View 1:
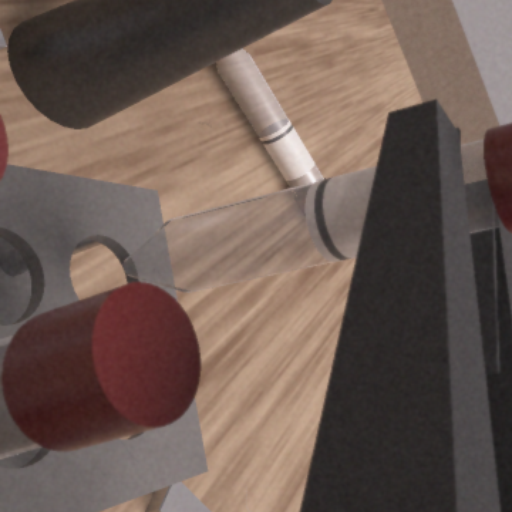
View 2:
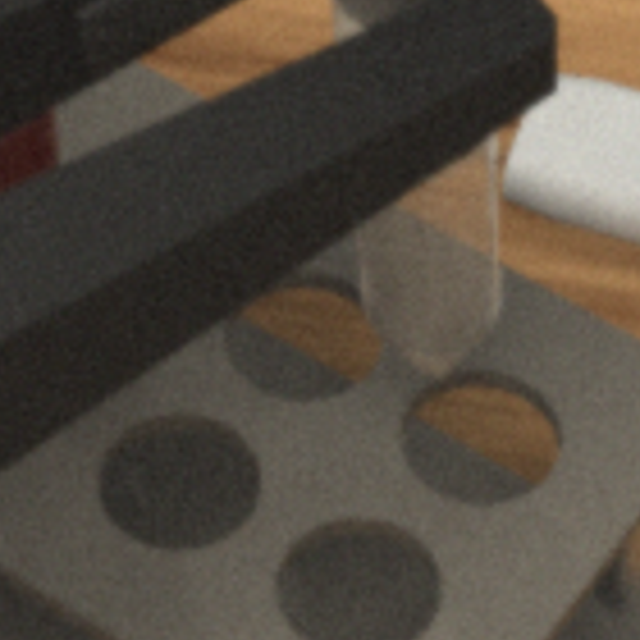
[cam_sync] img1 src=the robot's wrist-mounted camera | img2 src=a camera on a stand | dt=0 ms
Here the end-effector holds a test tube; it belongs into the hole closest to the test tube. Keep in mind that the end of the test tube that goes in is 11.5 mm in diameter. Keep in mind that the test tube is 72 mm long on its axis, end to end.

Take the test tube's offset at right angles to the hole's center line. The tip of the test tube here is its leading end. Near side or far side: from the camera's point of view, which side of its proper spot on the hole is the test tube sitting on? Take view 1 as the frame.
Near side
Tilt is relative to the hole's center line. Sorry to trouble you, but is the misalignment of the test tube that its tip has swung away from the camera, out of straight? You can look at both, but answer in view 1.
Yes
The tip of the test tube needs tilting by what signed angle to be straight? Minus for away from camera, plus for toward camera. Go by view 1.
+3°
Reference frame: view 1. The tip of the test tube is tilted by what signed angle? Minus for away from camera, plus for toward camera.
-3°
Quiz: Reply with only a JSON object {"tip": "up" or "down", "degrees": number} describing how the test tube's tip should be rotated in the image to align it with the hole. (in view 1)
{"tip": "down", "degrees": 5}
